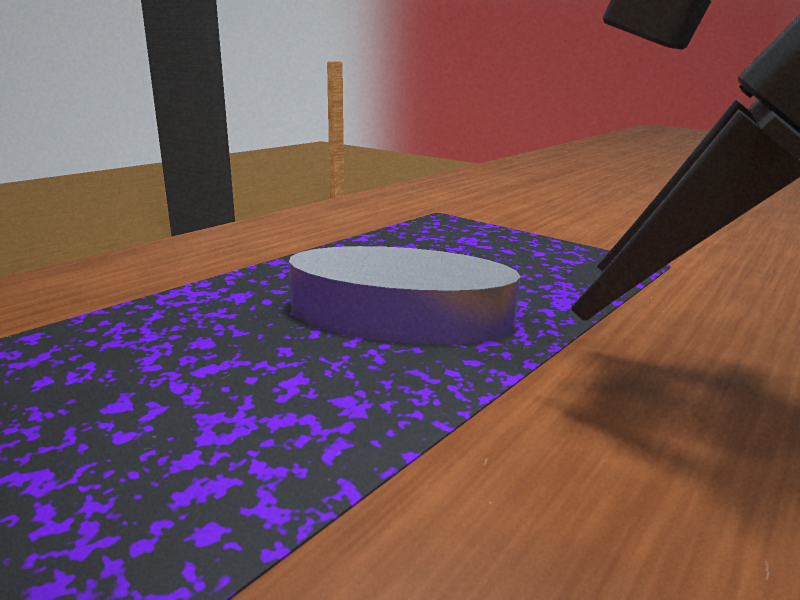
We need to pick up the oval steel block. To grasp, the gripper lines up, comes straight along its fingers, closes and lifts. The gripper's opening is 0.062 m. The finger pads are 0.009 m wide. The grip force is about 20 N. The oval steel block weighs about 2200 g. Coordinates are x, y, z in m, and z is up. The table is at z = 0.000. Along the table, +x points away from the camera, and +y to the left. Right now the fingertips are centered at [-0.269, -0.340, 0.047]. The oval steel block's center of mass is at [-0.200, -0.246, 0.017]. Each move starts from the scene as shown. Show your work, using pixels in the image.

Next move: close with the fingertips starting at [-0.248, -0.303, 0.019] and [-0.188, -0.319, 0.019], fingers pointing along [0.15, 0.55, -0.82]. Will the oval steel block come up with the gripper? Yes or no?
Open fingertips: [505, 322] and [516, 284]
Their height above the table: 0.019 m
Way in: clear.
The fingers overlap it by 0.012 m from their tips.
They meet a corner or a slope.
That's too steep for friction to hold.
Answer: No

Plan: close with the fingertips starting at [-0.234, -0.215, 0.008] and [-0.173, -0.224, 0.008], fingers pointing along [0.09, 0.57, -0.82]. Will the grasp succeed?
Open fingertips: [347, 327] and [369, 288]
Their height above the table: 0.008 m
Way in: a finger hits the oval steel block at [404, 254].
Answer: No.

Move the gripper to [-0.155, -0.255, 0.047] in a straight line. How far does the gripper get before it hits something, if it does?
Path of the gripper's tip: [592, 290] to [416, 225]
Height above the table: 0.047 m to 0.047 m
Nothing is in the way.
Answer: All the way

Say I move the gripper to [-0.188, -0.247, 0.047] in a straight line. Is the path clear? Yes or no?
Path of the gripper's tip: [592, 290] to [403, 238]
Height above the table: 0.047 m to 0.047 m
Nothing is in the way.
Answer: Yes

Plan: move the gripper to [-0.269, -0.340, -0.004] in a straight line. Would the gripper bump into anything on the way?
Path of the gripper's tip: [592, 290] to [577, 380]
Height above the table: 0.047 m to -0.004 m
After 0.046 m, a finger hits the table at [572, 404].
Answer: Yes.
